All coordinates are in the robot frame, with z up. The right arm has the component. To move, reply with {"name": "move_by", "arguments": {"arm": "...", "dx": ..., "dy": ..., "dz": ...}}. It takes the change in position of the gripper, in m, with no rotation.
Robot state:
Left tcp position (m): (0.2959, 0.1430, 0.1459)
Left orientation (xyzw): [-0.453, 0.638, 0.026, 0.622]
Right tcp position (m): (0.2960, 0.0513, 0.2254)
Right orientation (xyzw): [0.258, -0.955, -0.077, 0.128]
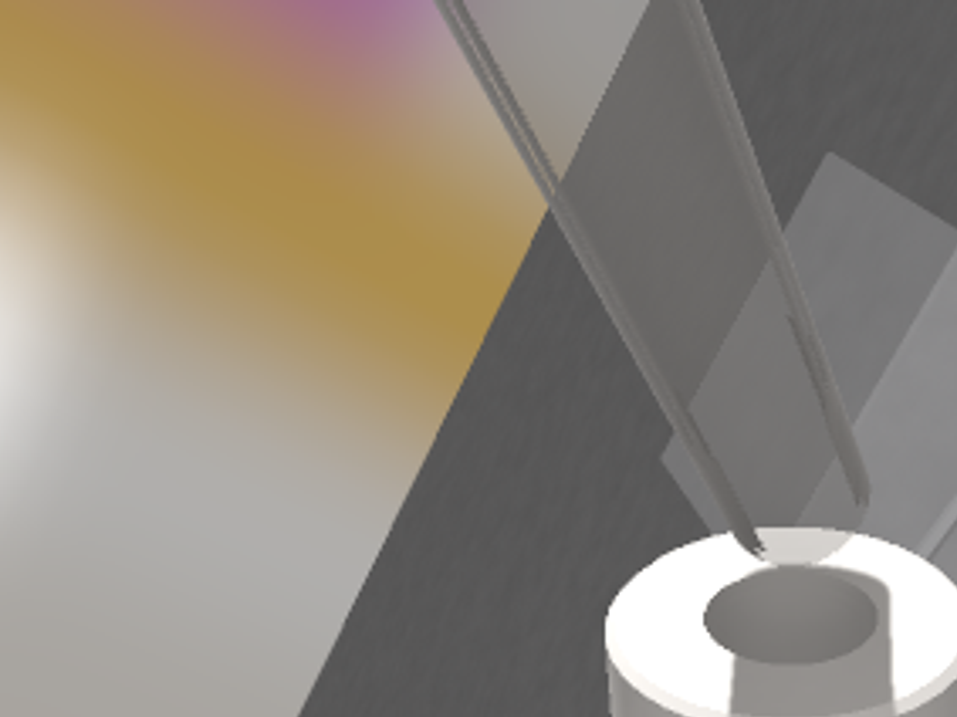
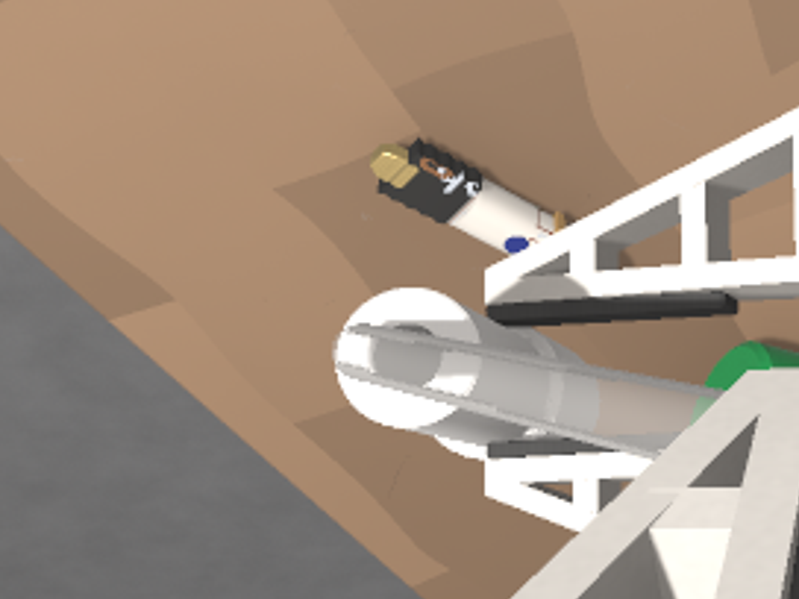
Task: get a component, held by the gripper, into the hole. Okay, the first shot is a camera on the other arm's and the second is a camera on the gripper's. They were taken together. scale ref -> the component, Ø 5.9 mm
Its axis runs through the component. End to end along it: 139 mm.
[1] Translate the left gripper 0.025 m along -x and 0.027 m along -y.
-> {"name": "move_by", "arguments": {"arm": "left", "dx": -0.0250, "dy": -0.0270, "dz": 0.0000}}
